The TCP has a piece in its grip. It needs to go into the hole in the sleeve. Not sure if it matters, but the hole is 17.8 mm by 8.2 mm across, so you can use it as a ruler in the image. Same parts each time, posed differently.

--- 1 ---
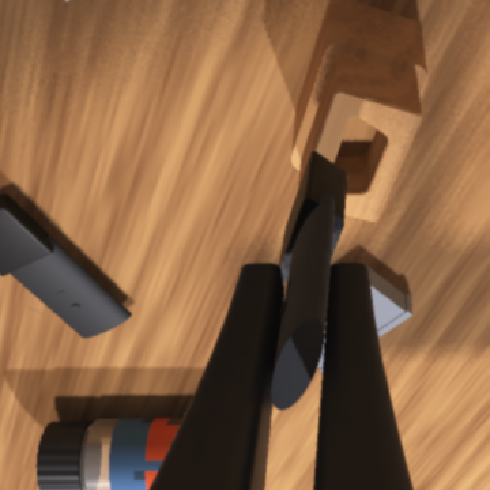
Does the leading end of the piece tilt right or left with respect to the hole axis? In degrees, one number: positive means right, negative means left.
2
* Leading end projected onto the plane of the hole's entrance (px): (320, 152)
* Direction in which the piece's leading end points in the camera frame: [0.00, -0.62, 0.78]

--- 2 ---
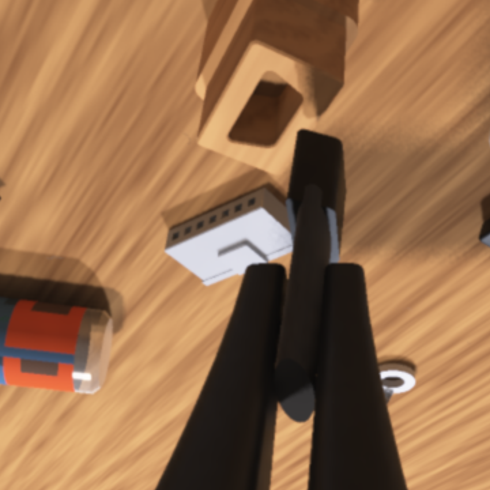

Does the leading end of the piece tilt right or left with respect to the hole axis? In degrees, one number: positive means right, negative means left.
3
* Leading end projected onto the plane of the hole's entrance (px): (325, 128)
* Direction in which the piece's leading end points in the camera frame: [0.04, -0.81, 0.58]

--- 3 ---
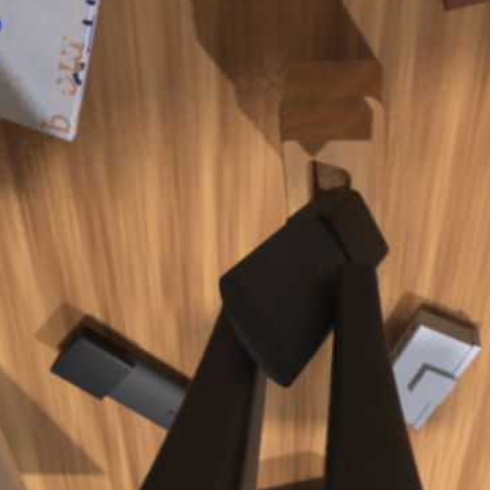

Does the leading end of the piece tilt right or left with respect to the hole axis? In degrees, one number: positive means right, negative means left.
17
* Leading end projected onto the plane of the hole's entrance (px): (360, 190)
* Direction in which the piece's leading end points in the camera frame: [0.27, -0.40, 0.87]
